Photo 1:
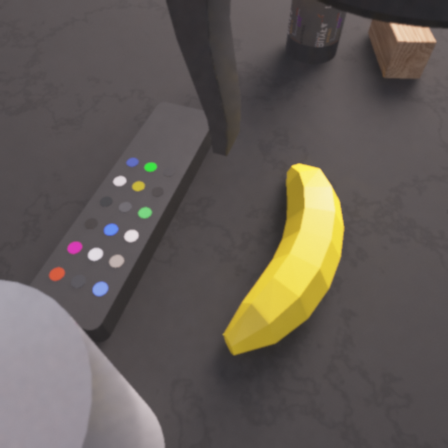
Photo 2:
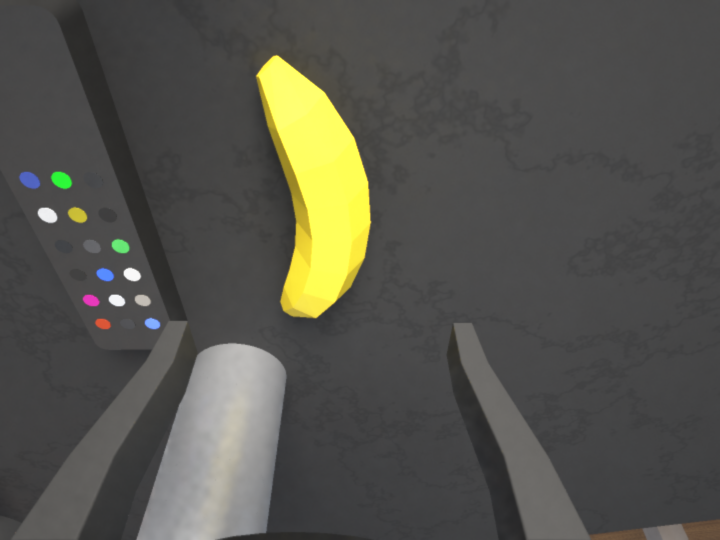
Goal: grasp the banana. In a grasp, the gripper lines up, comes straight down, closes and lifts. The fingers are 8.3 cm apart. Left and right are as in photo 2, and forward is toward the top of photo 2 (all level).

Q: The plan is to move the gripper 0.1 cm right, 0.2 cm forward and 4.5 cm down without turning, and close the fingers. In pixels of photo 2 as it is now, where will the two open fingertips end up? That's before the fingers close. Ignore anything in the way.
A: [223, 246] and [436, 248]

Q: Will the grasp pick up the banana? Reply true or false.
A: false
